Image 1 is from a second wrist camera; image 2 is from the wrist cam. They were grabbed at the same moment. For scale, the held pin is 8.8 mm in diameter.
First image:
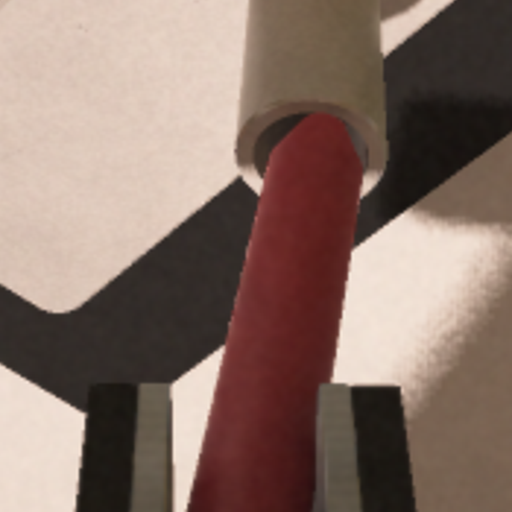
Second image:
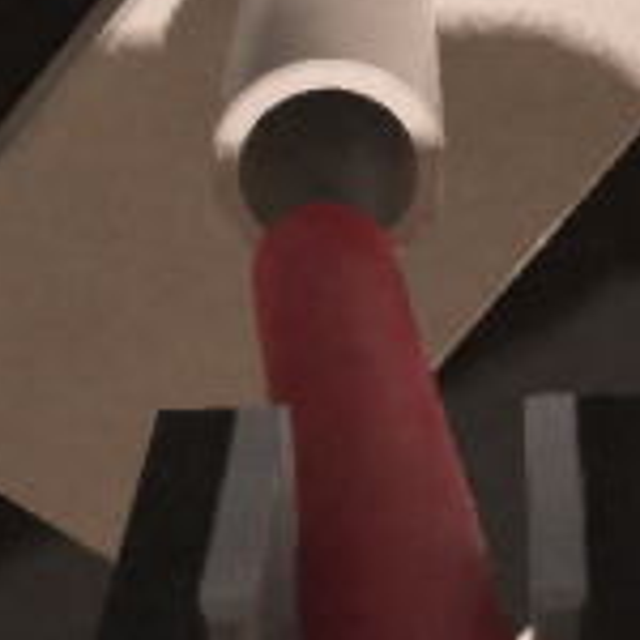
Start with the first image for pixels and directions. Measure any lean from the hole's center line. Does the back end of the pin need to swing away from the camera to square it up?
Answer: No

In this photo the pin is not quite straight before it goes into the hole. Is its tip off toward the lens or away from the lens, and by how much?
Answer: Toward the lens, 2°

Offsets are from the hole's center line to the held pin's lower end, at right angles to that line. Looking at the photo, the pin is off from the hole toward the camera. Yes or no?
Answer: Yes

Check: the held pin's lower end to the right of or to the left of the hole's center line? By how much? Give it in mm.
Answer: right, 1 mm

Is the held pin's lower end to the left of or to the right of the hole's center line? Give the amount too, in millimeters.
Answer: right, 1 mm

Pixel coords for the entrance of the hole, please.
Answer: (310, 157)

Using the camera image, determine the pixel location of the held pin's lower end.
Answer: (323, 130)

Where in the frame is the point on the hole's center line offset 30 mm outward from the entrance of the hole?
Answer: (305, 413)

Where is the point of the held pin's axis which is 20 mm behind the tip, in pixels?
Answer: (291, 293)

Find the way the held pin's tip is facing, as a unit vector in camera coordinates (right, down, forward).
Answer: [0.17, -0.57, 0.80]

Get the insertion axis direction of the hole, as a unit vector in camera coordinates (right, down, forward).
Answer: [0.05, -0.55, 0.83]

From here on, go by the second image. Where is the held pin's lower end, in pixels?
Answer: (315, 234)

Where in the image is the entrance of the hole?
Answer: (328, 171)

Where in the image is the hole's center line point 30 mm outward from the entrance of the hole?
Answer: (315, 443)

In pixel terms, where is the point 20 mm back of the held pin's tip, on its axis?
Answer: (351, 391)

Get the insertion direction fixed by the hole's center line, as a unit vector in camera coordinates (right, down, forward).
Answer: [-0.07, -0.27, 0.96]

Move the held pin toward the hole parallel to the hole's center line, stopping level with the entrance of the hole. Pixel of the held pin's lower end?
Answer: (316, 230)

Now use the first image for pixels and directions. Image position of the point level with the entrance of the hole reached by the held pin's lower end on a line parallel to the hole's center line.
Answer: (323, 126)
